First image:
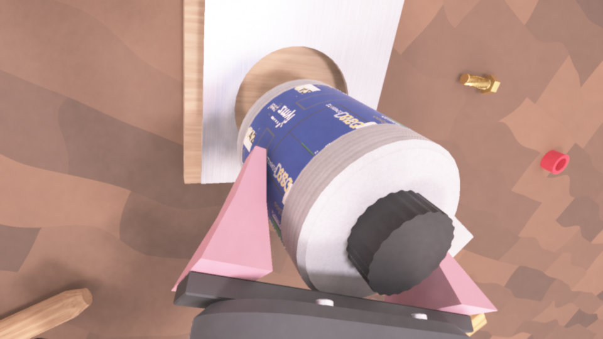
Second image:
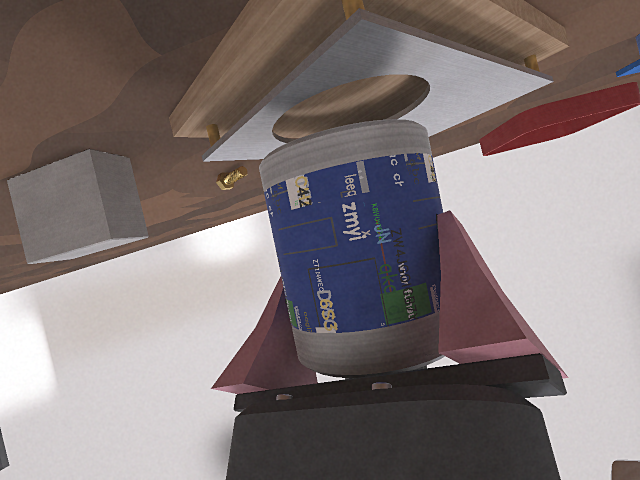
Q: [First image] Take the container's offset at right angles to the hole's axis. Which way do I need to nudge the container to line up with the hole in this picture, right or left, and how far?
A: Right, 4.2 mm
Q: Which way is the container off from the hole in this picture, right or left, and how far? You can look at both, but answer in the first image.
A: Left, 4.2 mm
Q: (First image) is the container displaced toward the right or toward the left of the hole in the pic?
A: toward the left
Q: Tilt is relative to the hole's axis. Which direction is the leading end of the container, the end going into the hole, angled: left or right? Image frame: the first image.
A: left
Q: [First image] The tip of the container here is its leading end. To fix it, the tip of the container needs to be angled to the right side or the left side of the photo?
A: It needs to be angled to the right side.
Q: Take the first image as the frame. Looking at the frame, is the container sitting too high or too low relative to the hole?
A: Too low
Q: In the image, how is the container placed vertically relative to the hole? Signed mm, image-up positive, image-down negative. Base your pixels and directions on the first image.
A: -11.6 mm
